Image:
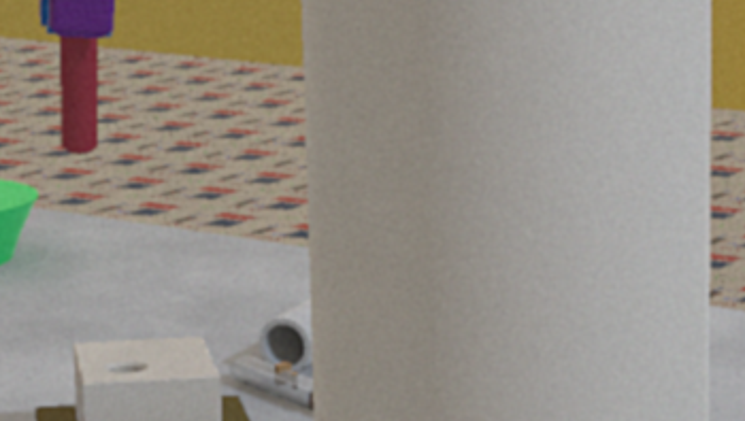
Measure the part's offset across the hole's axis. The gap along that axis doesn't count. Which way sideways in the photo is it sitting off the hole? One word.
left
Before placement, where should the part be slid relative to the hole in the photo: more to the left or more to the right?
It should be slid more to the right.
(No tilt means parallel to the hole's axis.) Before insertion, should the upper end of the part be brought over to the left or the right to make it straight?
left
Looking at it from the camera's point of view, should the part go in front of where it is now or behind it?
behind
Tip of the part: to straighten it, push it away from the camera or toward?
Toward
